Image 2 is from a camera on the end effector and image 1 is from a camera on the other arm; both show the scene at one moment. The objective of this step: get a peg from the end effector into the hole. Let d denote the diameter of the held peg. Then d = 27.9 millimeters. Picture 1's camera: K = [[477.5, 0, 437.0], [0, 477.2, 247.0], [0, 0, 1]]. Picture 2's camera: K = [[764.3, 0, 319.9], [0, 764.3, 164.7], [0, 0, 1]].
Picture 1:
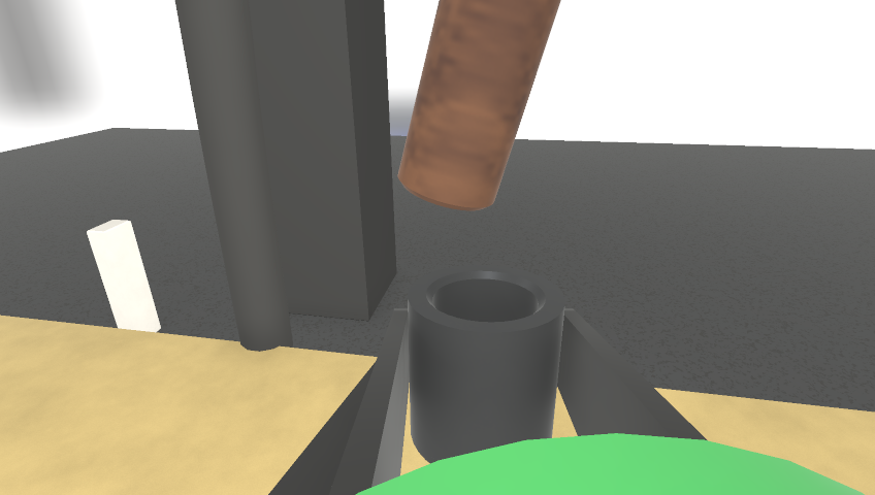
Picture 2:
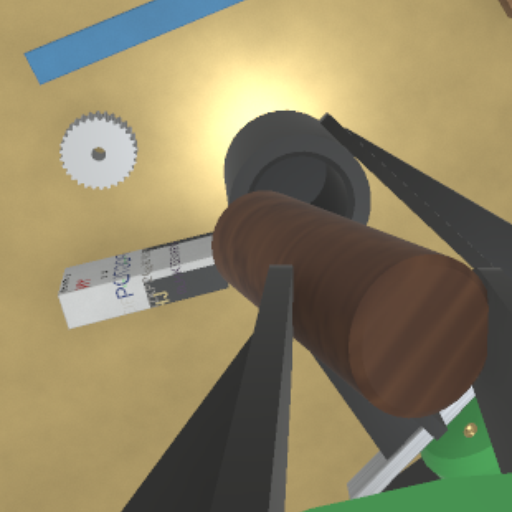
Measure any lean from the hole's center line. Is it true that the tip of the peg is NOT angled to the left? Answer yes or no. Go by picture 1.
no

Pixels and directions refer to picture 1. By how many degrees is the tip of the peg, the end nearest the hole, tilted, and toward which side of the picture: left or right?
15° to the left

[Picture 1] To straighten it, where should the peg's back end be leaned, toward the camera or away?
It should be leaned away from the camera.

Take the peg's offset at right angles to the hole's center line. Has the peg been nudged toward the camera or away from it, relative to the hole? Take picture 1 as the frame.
Away from it

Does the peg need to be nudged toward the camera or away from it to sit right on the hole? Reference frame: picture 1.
Toward it

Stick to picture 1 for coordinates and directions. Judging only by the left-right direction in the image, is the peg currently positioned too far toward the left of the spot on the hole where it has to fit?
Yes
